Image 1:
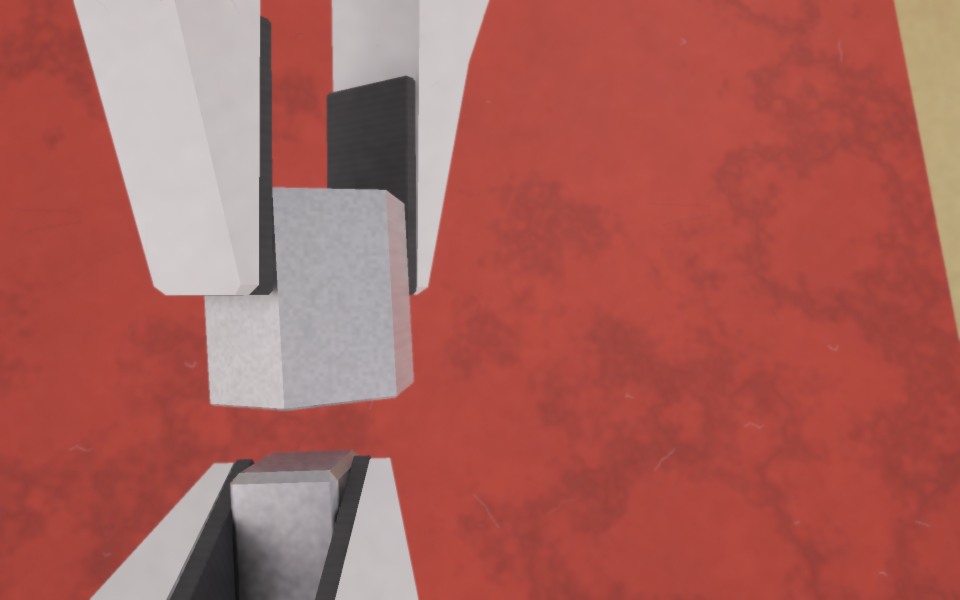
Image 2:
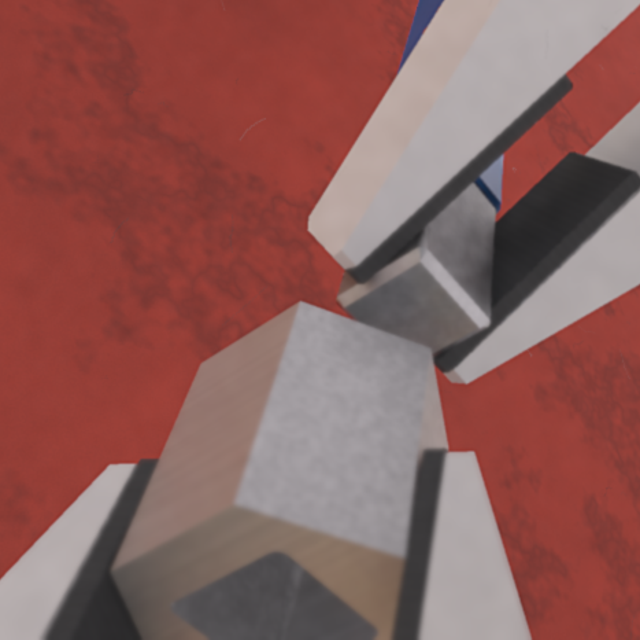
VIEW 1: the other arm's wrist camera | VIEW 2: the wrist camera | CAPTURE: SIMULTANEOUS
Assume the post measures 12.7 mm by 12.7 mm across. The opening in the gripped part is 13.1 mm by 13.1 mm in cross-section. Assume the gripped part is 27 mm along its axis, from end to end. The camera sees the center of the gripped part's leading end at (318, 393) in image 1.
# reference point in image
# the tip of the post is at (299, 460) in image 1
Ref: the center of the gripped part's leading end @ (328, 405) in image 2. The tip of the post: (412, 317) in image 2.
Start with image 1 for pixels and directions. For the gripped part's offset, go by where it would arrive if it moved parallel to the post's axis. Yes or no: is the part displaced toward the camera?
No
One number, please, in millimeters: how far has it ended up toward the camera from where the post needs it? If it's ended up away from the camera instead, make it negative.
-10.8 mm
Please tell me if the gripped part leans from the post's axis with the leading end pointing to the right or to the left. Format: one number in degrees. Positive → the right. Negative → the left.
0
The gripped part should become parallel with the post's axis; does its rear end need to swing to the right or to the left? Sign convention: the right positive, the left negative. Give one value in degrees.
0
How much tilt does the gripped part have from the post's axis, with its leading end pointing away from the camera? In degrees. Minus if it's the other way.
0
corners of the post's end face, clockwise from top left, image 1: (238, 473), (272, 452), (352, 449), (330, 470)
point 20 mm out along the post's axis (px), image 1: (291, 297)
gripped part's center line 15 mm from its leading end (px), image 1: (313, 285)
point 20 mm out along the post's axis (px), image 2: (389, 449)
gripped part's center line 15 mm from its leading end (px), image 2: (301, 513)
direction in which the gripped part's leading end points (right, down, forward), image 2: [0.04, -0.53, 0.85]
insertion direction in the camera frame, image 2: [0.04, -0.52, 0.85]
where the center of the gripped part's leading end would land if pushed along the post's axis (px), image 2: (338, 365)
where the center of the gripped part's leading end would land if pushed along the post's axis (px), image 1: (321, 441)
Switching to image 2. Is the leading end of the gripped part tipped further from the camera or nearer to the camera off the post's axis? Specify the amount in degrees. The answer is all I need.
0 degrees
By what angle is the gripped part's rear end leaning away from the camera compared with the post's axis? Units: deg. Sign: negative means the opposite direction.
0
